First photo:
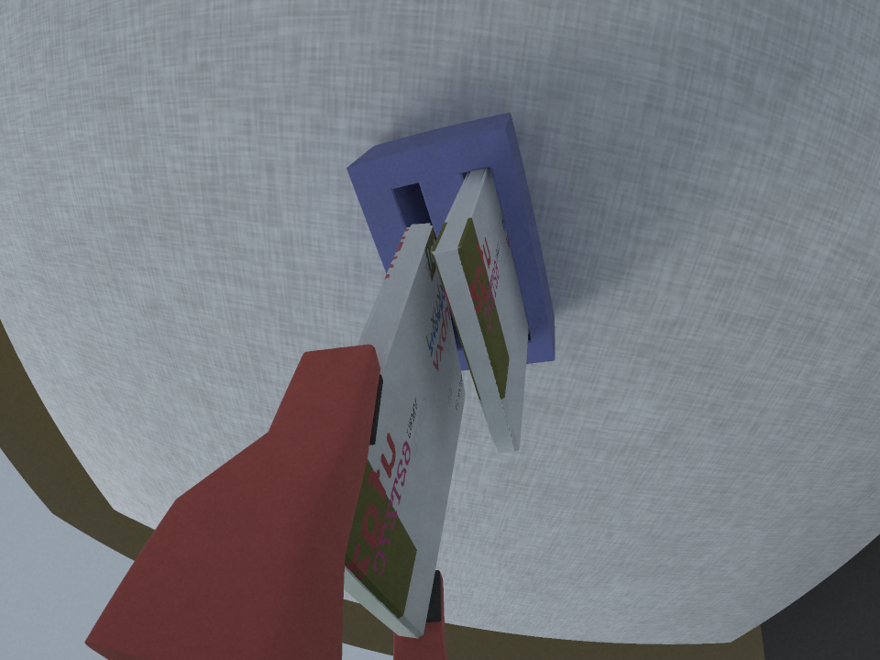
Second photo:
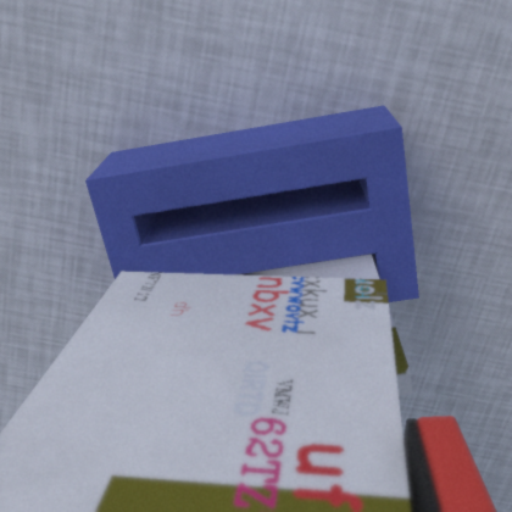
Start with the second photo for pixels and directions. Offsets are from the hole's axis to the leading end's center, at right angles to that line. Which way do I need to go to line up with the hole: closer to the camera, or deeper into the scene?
Closer to the camera.
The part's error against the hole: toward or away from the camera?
Away
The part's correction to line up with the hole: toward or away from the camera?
Toward
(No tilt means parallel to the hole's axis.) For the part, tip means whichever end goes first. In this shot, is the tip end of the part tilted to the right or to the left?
It's tilted to the right.
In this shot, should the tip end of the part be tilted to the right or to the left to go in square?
It should be tilted to the left.
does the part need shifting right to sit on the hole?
no
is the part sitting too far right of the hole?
yes
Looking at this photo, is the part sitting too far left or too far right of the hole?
It's sitting too far right.
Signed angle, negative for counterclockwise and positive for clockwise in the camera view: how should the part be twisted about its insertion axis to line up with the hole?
-8°
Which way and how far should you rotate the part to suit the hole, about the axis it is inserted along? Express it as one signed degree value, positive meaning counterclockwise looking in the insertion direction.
+8°
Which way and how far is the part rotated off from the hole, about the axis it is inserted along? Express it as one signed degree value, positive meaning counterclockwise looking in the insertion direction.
-8°
